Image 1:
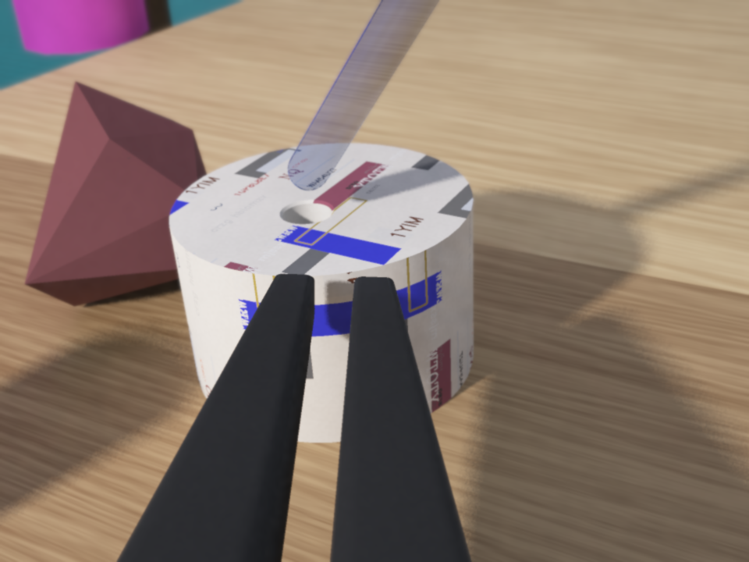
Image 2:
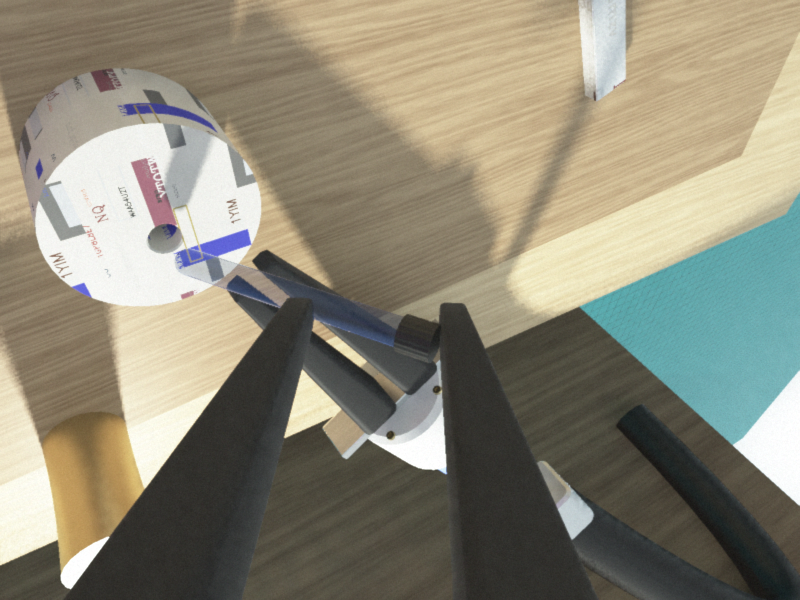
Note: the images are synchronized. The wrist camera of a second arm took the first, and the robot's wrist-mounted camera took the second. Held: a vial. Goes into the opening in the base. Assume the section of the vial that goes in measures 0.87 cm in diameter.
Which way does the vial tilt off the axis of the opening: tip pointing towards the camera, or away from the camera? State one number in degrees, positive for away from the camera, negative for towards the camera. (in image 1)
20
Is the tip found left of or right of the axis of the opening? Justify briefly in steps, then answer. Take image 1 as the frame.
Tip at [300, 183], opening at [307, 211]
Gap along the axis ≈ 8.1 mm
Pushed straight in, it lands at [303, 218]
Its miss has a component of 3.7 px left
Scale that way ≈ 4.69 px/mm
Offset = 3.7 / 4.69 = 0.8 mm
Answer: Left
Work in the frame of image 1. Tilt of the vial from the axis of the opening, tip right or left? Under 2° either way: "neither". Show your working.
Tip at [300, 183]
30 mm back along its center line: [366, 73]
If it were straight, that would be at [285, 40]
The difference has a component of 76.0 px right
At about 5.29 px/mm, that's 76.0 / 5.29 = 14.4 mm
Its tail end leans asin(14.4 / 30) = 29° that way, so its tip points left
Answer: Left
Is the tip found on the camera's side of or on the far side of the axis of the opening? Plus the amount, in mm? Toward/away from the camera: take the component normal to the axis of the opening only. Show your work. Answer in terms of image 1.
Image 1: tip at [300, 183], opening at [307, 211]
Image 2: tip at [178, 258], opening at [165, 238]
Let g be the gap along the axis, d the offset away from image 1's camera, and s the offset to the right in image 1
s ≈ -0.8 mm
In image 1 it looks 5.9 mm out along the axis: 0.9 g + 0.43 d = 5.9
In image 2 it looks 7.3 mm out along the axis: 0.6 g - 0.69 d - 0.42 s = 7.3
Solving: g = 8.0 mm, d = -3.1 mm
Answer: Camera's side, 3.1 mm
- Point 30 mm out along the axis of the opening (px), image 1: [292, 75]
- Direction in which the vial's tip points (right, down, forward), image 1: [-0.46, 0.62, 0.64]
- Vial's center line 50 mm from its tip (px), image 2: [313, 303]
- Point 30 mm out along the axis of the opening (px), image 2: [192, 295]
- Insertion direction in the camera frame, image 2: [-0.51, -0.62, 0.60]
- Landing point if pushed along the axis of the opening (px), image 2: [171, 244]
